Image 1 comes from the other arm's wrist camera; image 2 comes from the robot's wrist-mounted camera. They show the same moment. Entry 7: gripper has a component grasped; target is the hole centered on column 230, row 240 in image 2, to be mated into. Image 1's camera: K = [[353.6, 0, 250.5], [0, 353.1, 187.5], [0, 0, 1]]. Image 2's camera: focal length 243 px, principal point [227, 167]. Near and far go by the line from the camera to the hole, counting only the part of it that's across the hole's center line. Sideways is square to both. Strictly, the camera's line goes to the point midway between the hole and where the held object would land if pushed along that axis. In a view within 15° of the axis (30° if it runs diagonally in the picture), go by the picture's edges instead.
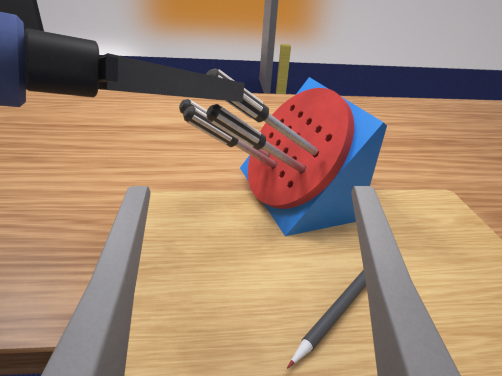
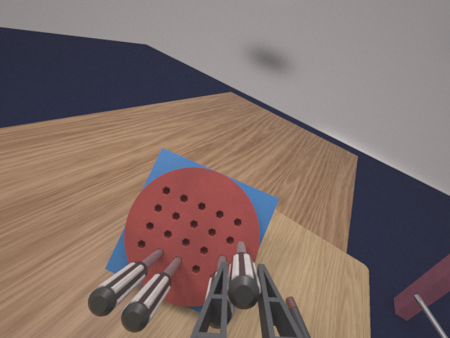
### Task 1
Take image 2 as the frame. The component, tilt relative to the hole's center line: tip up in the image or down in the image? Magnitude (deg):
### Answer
Down, 1°

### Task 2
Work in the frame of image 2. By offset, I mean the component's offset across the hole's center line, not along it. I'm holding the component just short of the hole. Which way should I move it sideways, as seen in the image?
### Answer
Left.

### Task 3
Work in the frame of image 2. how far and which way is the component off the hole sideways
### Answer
10.2 mm right
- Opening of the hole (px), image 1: [315, 153]
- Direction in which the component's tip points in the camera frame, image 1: [0.74, 0.40, 0.54]
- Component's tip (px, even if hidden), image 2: [240, 244]
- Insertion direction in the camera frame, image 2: [0.00, 0.11, 0.99]
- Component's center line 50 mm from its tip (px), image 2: [241, 257]

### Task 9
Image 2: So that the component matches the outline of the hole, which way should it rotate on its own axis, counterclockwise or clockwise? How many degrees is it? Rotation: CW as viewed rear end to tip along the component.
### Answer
Hard to tell from this view: somewhere between 37° clockwise and 6° clockwise. A closer look or another angle would help.
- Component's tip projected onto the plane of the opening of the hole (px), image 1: [321, 156]
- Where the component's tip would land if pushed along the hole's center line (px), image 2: [240, 242]

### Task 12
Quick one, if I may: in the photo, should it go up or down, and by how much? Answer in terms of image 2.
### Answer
Up, 2.0 mm

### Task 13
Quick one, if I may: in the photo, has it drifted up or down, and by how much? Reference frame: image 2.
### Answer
Down, 2.0 mm
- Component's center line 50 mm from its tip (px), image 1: [277, 125]
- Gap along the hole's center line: 10.1 mm
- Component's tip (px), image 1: [315, 152]
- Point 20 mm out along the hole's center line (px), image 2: [230, 244]

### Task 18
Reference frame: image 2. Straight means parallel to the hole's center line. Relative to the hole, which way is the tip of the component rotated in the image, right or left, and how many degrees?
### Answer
Right, 2 degrees
